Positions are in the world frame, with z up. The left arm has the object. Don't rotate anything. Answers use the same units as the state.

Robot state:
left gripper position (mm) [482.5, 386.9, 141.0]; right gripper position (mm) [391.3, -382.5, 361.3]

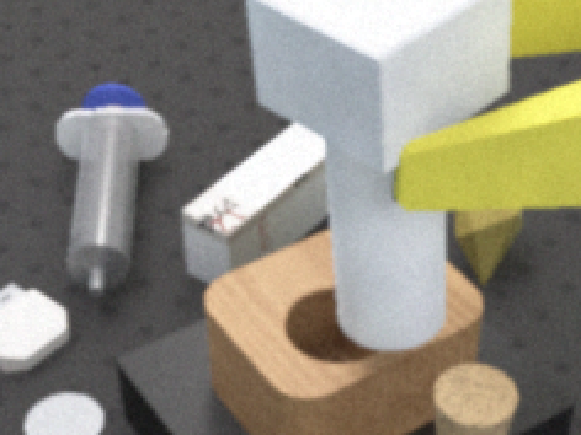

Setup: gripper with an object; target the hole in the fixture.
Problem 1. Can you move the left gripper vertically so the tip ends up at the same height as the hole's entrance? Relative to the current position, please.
[0.0, 0.0, -10.2]
